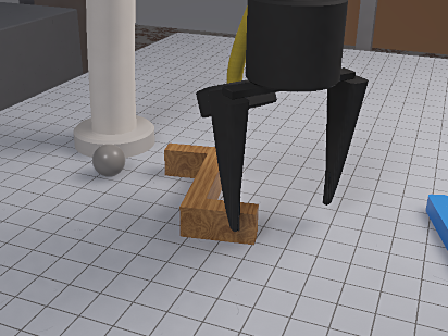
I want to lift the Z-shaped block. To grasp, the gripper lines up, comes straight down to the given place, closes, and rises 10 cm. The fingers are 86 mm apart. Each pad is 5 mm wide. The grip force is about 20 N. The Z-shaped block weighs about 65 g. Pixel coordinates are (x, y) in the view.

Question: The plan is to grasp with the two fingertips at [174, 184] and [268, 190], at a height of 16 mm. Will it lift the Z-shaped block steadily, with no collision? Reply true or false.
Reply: true
